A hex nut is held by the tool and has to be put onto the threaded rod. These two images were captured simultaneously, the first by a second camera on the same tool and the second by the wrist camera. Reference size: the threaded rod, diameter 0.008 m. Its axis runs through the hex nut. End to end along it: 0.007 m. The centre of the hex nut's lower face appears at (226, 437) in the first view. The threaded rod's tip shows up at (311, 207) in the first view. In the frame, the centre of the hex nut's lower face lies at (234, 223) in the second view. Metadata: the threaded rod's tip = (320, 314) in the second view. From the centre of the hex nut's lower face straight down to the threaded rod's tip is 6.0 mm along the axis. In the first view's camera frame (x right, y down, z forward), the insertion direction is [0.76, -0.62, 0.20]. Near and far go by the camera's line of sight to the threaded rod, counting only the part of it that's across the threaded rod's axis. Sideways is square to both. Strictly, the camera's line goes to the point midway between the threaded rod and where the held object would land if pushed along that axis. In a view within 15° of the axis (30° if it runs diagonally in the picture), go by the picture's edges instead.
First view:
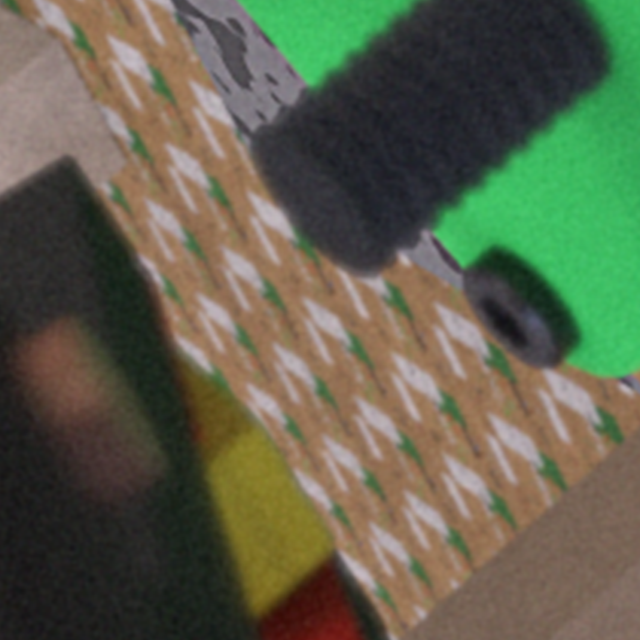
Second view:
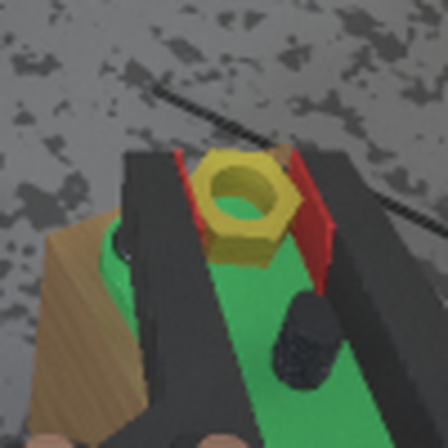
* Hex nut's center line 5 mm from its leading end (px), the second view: (240, 200)
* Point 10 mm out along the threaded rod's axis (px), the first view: (127, 361)
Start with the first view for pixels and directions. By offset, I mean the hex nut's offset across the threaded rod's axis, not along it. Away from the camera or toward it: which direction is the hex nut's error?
Away from the camera.
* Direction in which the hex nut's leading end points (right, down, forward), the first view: [0.76, -0.62, 0.20]
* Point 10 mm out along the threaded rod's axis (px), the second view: (338, 271)
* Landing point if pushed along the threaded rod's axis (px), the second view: (226, 248)
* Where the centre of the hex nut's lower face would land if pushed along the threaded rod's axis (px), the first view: (324, 353)
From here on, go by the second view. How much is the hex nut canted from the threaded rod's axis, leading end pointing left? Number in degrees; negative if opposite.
0
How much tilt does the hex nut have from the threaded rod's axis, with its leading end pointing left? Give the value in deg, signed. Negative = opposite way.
0
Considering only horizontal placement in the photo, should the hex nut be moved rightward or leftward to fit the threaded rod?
It should be moved rightward.
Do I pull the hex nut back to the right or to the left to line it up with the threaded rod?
right
